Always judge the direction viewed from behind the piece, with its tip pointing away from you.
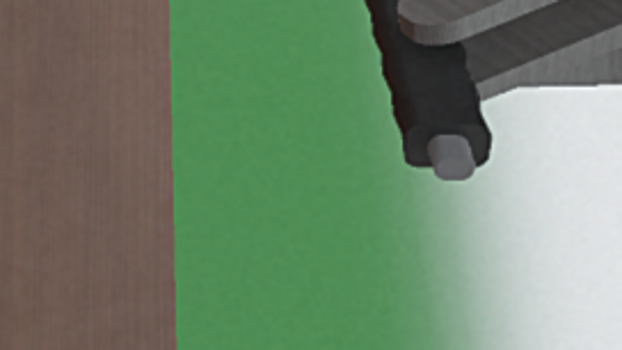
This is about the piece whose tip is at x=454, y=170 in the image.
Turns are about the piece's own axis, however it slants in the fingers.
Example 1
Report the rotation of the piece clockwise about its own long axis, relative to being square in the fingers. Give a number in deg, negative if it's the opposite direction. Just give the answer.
-14
